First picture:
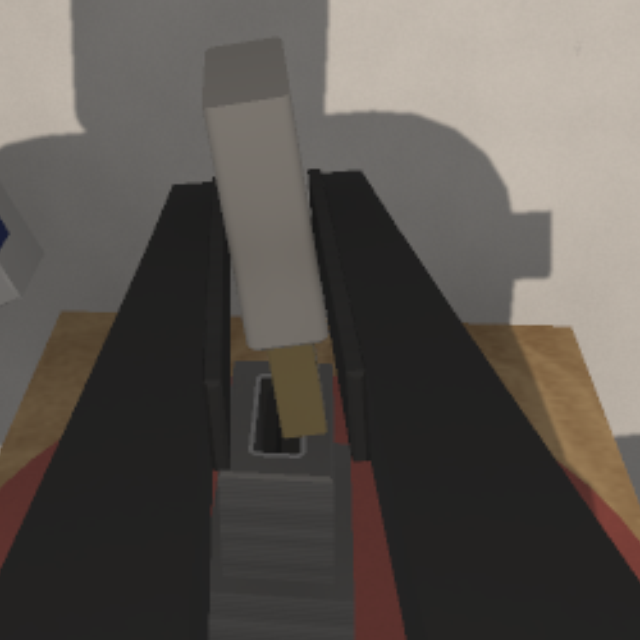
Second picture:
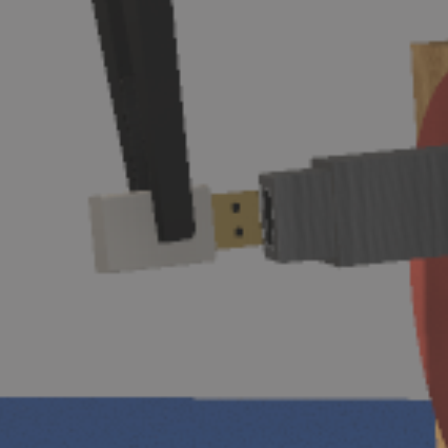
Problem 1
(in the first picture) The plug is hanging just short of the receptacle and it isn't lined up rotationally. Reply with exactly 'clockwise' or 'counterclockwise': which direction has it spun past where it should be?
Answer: counterclockwise
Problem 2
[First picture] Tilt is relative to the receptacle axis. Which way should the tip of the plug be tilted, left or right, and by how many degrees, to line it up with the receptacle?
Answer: Left, 7.4 degrees
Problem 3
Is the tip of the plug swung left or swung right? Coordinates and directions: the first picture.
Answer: It's swung right.
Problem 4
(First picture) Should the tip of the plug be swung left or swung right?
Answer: It should be swung left.
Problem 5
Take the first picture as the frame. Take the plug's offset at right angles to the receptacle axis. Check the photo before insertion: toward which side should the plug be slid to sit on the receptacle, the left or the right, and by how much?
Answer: The left, 2 mm
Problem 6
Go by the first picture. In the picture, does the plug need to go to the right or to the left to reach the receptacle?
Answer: It needs to go to the left.
